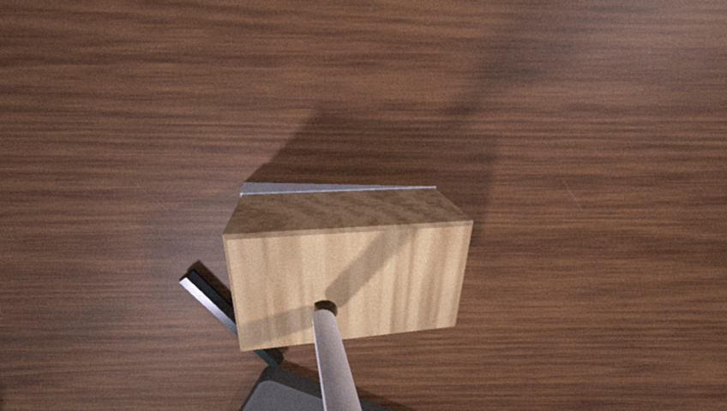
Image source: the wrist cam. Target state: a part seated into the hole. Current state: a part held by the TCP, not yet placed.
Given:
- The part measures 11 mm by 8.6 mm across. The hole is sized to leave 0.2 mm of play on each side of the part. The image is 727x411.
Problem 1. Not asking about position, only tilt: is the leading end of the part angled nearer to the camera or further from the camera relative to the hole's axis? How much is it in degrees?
11 degrees further

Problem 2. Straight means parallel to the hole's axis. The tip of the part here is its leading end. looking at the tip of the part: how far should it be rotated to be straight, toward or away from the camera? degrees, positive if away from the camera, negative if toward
-11°

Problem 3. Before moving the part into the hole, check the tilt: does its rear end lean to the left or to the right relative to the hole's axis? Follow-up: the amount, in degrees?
4 degrees right

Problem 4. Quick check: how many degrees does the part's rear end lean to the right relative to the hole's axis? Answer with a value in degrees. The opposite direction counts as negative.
+4

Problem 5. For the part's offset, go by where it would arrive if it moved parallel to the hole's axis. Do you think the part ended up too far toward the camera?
Yes

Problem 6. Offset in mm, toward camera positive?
1 mm
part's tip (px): (321, 323)
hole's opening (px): (323, 312)
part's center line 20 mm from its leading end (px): (328, 358)
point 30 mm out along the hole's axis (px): (329, 379)
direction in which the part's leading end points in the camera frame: [-0.23, -0.19, 0.95]
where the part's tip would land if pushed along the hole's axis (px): (320, 310)
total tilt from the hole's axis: 11 degrees
